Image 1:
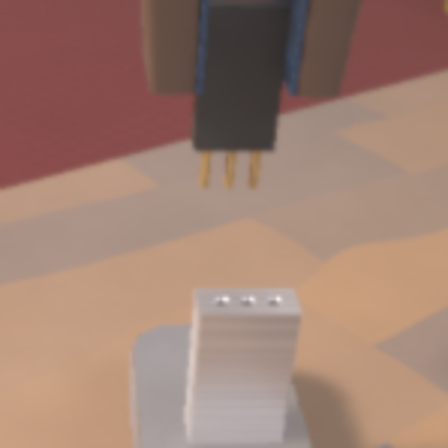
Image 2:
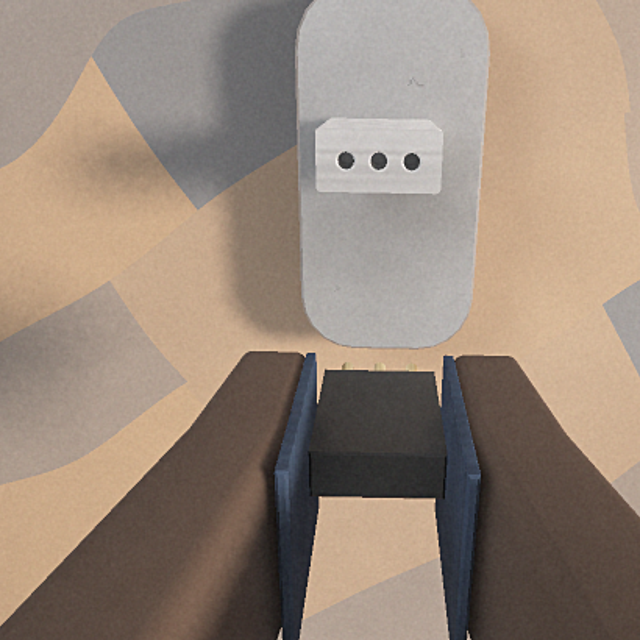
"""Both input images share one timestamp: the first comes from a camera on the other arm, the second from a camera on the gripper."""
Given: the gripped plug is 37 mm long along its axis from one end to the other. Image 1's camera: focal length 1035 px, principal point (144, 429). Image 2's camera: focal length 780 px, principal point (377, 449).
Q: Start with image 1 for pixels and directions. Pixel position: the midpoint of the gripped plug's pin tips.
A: (228, 186)
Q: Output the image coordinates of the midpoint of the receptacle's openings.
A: (247, 301)
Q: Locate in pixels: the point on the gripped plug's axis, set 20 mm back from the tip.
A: (237, 91)
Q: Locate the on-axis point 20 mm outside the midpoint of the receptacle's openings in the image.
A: (258, 204)
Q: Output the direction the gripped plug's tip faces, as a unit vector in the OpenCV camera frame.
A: [-0.04, 0.79, 0.62]
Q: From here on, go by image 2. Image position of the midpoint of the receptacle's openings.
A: (378, 161)
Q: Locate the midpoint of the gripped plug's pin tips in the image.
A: (379, 368)
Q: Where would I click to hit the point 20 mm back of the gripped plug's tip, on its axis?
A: (378, 419)
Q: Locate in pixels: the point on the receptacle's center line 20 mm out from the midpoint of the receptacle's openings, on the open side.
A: (377, 176)
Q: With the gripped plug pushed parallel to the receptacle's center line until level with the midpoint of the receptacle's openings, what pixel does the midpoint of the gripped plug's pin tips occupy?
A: (379, 350)
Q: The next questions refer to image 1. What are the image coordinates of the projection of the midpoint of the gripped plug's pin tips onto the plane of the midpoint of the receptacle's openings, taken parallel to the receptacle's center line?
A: (224, 225)
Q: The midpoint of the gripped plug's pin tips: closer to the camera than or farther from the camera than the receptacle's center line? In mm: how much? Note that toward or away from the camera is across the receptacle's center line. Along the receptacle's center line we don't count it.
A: 30 mm farther
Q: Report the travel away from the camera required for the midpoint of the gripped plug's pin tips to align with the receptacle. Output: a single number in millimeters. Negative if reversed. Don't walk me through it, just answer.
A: -30
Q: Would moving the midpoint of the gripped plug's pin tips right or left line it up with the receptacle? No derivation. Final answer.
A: right
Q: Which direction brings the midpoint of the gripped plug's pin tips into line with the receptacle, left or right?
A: right
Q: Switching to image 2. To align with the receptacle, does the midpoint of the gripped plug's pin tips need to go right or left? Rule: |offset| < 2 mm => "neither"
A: neither
